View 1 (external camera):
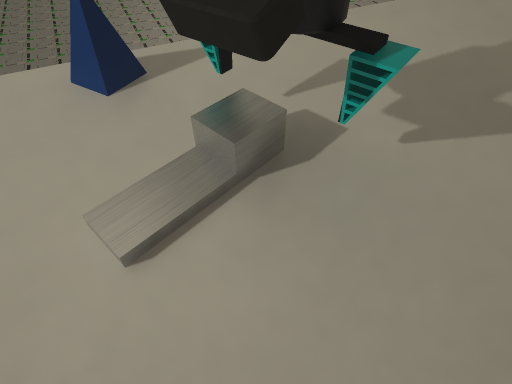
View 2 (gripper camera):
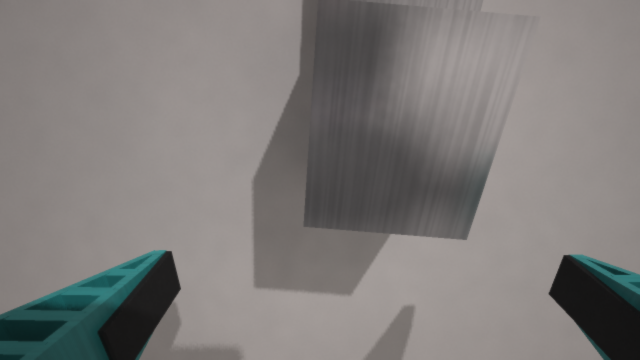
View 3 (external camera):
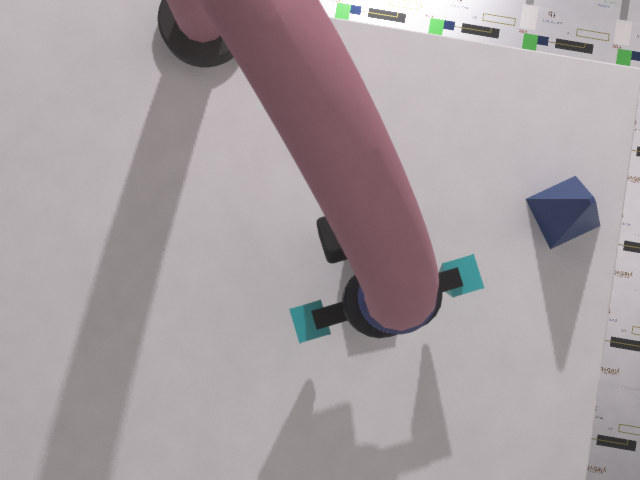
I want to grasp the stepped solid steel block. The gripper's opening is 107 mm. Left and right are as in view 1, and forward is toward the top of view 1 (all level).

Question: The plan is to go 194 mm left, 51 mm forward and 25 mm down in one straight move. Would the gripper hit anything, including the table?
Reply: Yes.
